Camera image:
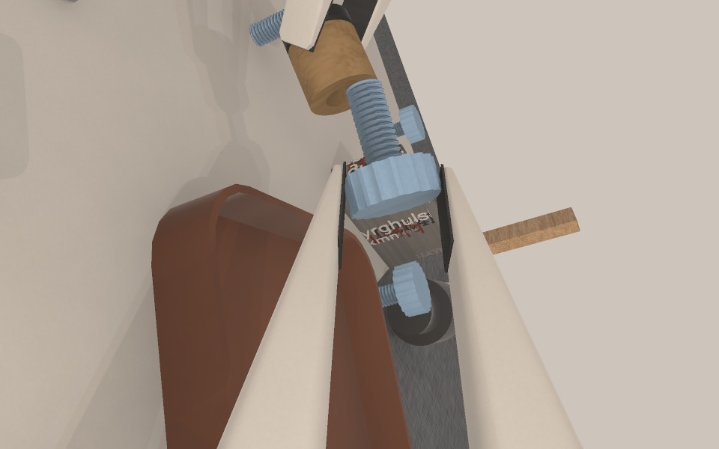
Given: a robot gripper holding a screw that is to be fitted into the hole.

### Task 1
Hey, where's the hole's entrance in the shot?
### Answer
(344, 95)

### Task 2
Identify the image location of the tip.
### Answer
(363, 87)

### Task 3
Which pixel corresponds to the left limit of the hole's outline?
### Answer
(326, 104)

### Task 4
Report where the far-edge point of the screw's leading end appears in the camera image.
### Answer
(366, 93)

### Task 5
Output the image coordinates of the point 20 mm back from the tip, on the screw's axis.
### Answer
(384, 159)

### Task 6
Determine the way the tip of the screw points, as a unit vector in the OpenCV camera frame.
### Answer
[-0.26, -0.95, 0.15]

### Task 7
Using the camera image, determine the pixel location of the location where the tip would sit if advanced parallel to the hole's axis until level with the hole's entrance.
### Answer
(358, 76)

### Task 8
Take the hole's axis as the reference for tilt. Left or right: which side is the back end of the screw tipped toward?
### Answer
Left

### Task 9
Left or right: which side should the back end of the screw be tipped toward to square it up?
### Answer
Right

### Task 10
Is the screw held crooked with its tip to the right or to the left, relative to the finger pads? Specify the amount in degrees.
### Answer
16.7 deg left

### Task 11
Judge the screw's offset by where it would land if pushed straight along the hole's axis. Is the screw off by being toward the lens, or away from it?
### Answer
Toward the lens, 8 mm.

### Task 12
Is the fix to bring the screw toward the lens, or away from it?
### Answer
Away from the lens, 8 mm.

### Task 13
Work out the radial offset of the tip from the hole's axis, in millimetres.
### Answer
9
